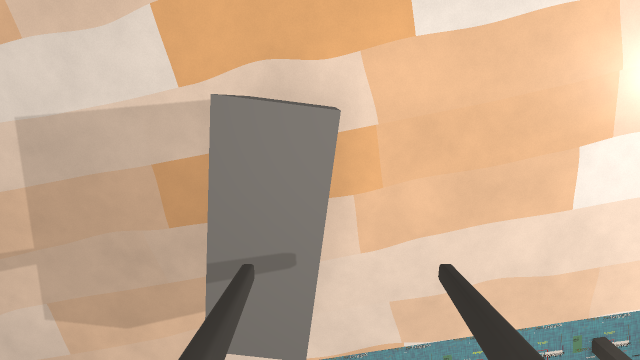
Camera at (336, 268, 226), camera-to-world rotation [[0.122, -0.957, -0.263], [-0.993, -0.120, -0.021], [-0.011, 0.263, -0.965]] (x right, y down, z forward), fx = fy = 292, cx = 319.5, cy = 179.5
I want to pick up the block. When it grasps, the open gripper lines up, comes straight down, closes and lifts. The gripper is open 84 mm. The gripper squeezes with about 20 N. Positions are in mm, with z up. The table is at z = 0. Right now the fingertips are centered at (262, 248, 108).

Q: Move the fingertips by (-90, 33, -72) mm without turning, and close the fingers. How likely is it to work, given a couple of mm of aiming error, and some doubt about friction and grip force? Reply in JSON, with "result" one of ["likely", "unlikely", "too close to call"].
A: {"result": "unlikely"}
